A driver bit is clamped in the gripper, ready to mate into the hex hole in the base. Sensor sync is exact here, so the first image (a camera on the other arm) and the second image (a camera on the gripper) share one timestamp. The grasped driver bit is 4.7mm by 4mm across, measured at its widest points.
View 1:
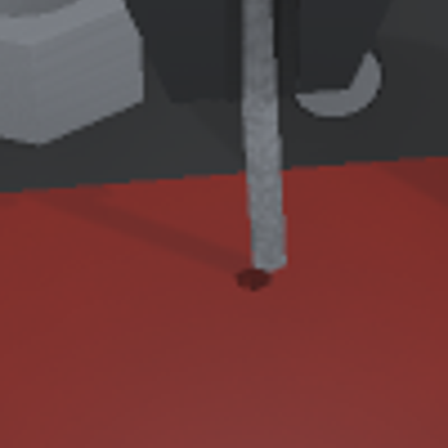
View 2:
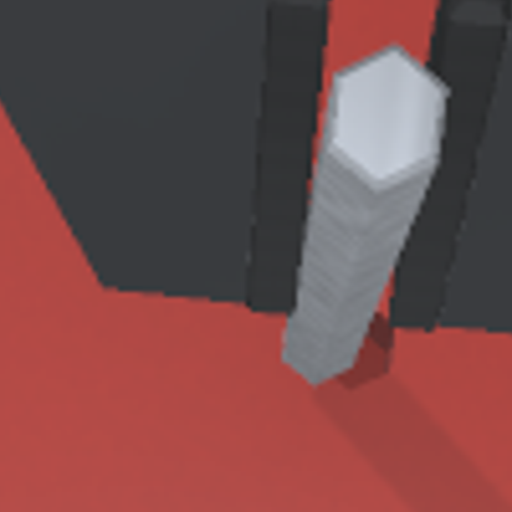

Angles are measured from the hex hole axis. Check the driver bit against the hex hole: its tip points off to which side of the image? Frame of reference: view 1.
Right

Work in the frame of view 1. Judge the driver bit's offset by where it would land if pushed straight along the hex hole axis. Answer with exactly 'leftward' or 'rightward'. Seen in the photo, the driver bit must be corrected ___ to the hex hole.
leftward

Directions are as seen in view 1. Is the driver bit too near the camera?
No

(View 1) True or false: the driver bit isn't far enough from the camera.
False

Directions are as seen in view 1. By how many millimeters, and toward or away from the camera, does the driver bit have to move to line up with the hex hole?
0.8 mm toward the camera.

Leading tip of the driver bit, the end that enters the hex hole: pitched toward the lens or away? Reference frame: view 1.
Toward the lens

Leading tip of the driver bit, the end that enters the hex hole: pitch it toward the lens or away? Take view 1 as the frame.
Away
